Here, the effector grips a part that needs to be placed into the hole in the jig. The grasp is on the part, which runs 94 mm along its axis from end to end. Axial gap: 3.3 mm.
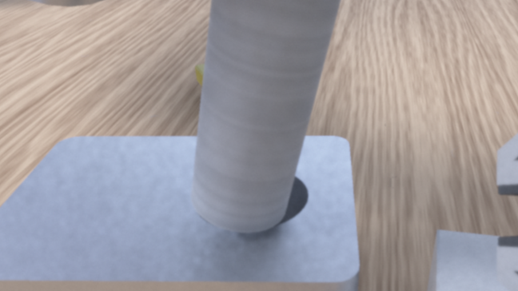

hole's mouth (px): (251, 196)
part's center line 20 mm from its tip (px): (254, 118)
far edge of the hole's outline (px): (248, 167)
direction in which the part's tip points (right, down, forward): [-0.22, 0.74, 0.63]
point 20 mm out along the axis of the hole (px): (243, 114)
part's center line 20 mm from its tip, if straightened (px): (229, 112)
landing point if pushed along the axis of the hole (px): (240, 212)

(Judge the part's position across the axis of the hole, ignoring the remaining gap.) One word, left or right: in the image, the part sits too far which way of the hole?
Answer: left

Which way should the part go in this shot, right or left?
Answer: It should go right.

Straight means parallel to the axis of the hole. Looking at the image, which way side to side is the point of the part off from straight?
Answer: Left

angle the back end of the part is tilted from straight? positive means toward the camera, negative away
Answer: +7°

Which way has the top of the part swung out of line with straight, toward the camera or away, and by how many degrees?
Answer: Toward the camera, 7°

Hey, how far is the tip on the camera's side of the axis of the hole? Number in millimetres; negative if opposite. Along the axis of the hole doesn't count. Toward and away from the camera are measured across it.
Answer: +6

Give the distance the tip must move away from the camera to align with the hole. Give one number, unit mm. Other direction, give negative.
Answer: +6
